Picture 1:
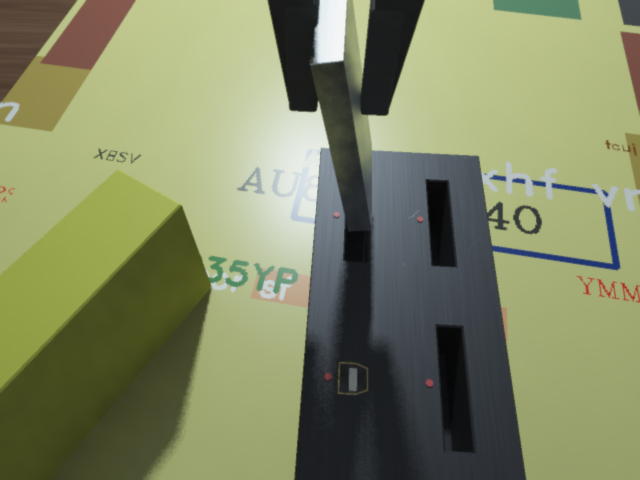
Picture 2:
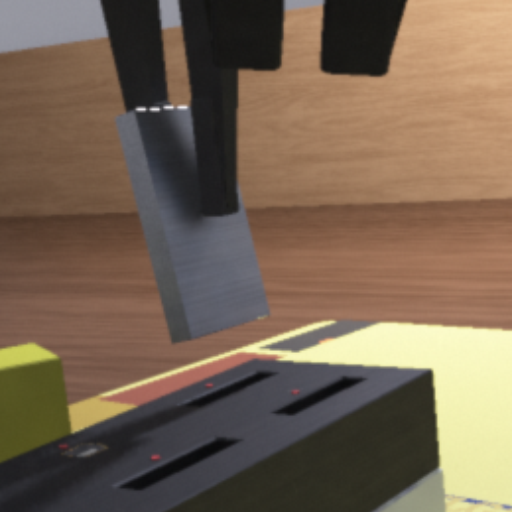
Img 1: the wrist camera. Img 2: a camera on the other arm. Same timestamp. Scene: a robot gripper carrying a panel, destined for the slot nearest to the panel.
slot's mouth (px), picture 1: x=357, y=216
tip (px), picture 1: x=360, y=186
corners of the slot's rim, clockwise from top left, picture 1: x=347, y=175, x=368, y=177, x=367, y=261, x=344, y=259
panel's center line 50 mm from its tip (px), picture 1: x=336, y=47
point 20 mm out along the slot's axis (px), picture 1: x=362, y=178
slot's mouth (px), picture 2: x=229, y=388
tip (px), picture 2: x=223, y=329
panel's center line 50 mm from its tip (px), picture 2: x=176, y=142
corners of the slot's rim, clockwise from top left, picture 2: x=177, y=404, x=256, y=371, x=278, y=372, x=200, y=406
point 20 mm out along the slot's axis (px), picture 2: x=221, y=314
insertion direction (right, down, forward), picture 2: [0.10, 0.97, 0.23]
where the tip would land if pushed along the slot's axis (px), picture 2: x=229, y=388
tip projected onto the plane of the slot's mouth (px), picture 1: x=357, y=216
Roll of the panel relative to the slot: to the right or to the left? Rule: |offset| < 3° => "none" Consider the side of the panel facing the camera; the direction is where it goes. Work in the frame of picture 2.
none
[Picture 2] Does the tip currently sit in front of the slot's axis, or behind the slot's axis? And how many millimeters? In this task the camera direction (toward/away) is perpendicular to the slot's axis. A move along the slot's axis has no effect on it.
0.0 mm
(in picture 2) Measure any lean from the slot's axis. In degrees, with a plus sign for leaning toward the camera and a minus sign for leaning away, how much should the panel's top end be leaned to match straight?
+8°
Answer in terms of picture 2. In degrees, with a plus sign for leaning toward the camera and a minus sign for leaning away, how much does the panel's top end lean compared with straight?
-8°
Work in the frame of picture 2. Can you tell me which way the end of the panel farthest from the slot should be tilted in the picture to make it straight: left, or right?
Right
